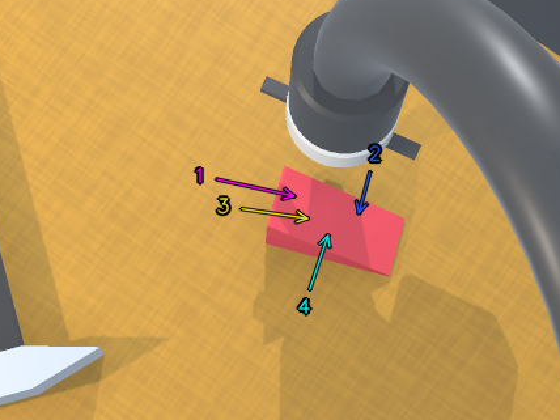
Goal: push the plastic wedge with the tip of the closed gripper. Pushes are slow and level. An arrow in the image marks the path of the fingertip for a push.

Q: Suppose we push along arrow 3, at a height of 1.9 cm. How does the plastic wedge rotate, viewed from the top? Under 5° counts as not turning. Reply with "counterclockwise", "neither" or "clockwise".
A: neither

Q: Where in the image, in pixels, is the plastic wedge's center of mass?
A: (318, 220)

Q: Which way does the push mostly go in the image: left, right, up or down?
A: right

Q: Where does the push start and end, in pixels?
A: From (241, 208) to (307, 218)
